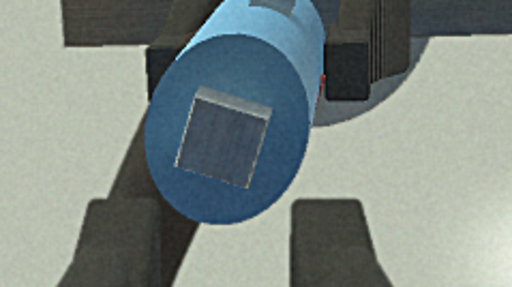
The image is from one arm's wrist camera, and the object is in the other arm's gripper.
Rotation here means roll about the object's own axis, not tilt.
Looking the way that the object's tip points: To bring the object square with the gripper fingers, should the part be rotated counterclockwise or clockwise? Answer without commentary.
clockwise
